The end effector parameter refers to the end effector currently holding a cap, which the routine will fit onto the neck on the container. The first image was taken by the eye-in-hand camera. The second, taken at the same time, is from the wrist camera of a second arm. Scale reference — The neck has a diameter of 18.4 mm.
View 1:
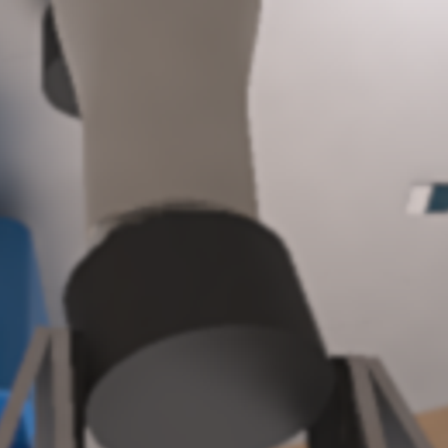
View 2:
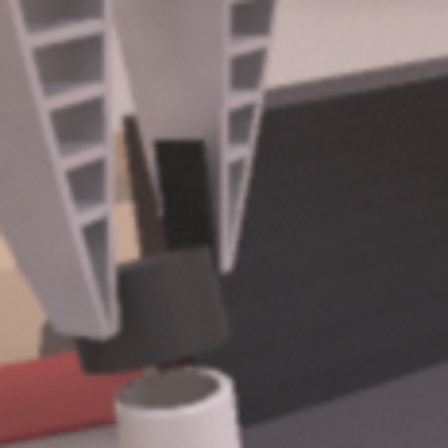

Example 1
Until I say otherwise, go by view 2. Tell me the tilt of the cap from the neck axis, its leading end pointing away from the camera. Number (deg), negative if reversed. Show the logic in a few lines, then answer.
Leading end at (156, 355)
10 mm back along its center line: (140, 292)
If it were straight, that would be at (147, 293)
The difference has a component of 4.4 px farther from the camera
At about 1.99 px/mm, that's 4.4 / 1.99 = 2.2 mm
Its rear end leans asin(2.2 / 10) = 13° that way, so its leading end points closer to the camera
Answer: -13
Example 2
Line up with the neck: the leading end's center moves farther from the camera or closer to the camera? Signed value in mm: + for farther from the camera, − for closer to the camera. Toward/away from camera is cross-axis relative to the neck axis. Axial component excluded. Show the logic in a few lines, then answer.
View 2: leading end at (156, 355), neck at (172, 389)
View 1: leading end at (175, 286), neck at (172, 247)
Let g be the gap along the axis, d the offset away from view 2's camera, and s the offset to the right in view 2
s ≈ -1.7 mm
In view 2 it looks 5.6 mm out along the axis: 0.92 g + 0.38 d = 5.6
In view 1 it looks 0.1 mm across the axis (right is positive): 0.92 d + 0.39 s = 0.1
Solving: g = 5.7 mm, d = 0.8 mm
Answer: -0.8
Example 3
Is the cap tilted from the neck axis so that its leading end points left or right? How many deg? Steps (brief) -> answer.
Leading end at (156, 355)
10 mm back along its center line: (140, 292)
If it were straight, that would be at (147, 293)
The difference has a component of 6.4 px left
At about 6.57 px/mm, that's 6.4 / 6.57 = 1.0 mm
Its rear end leans asin(1.0 / 10) = 6° that way, so its leading end points right
Answer: right, 6°
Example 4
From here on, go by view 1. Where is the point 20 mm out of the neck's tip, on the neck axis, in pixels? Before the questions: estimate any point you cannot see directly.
(183, 424)
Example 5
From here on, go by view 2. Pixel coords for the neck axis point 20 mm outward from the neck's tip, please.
(155, 267)
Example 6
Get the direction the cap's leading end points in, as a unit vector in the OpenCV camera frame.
[0.23, 0.97, -0.01]
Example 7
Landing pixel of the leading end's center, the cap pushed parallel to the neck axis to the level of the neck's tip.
(160, 389)
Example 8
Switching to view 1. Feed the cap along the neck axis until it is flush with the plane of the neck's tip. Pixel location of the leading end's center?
(172, 237)
